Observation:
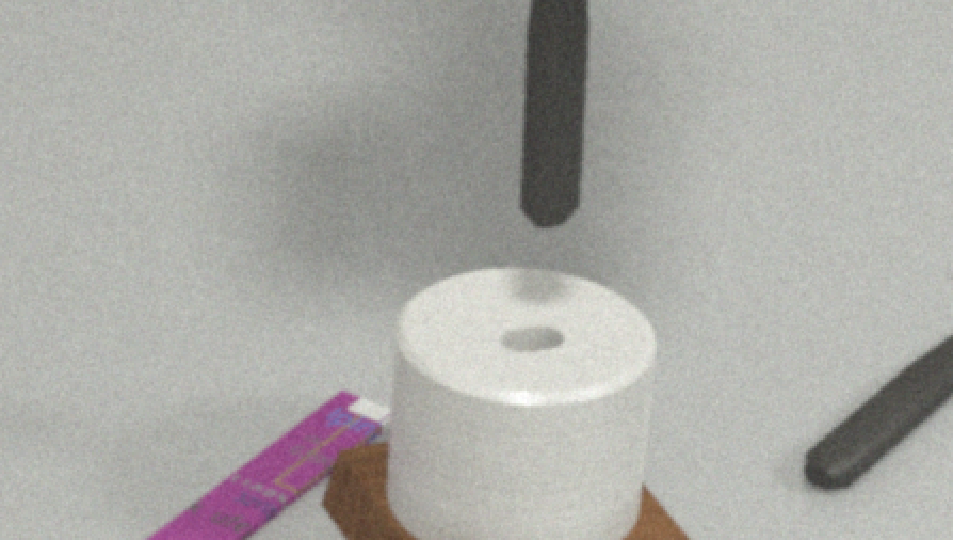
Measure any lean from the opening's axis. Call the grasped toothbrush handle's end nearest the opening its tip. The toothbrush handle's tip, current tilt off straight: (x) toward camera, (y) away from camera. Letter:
y

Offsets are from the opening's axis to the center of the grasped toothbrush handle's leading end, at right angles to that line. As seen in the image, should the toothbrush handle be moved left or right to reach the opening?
Left

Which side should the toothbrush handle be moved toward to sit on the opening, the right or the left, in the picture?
left

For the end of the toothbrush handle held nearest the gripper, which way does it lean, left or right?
left

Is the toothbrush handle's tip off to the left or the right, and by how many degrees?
The right, 2°
